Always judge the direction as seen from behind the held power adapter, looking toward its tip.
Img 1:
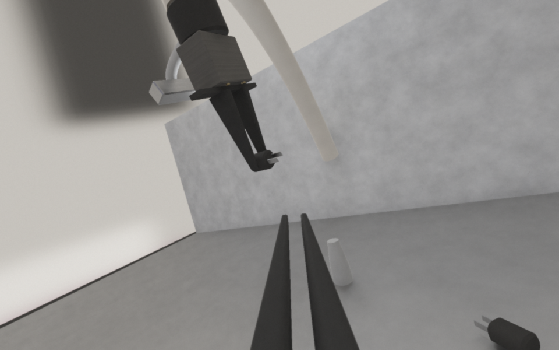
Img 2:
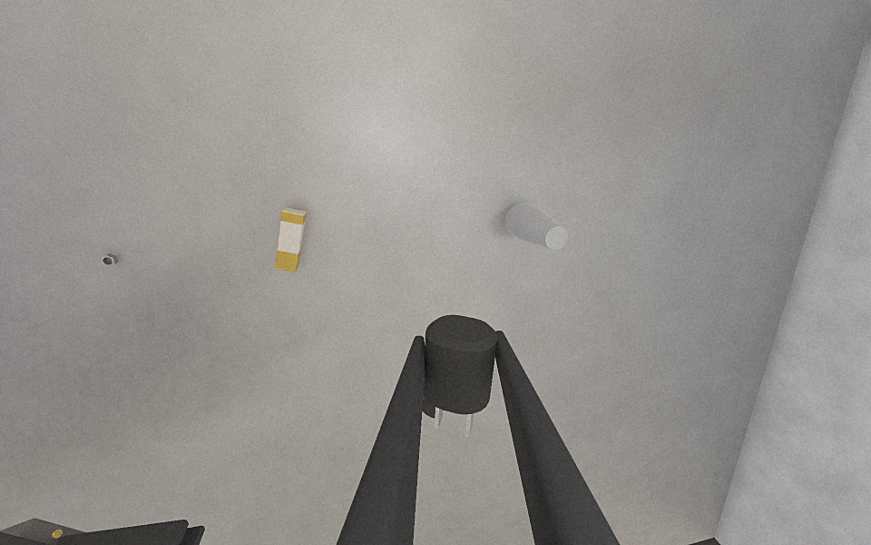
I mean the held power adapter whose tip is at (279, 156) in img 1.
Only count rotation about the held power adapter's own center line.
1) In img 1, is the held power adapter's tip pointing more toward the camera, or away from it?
Toward
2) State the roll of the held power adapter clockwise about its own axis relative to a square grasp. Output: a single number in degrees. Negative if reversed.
+16
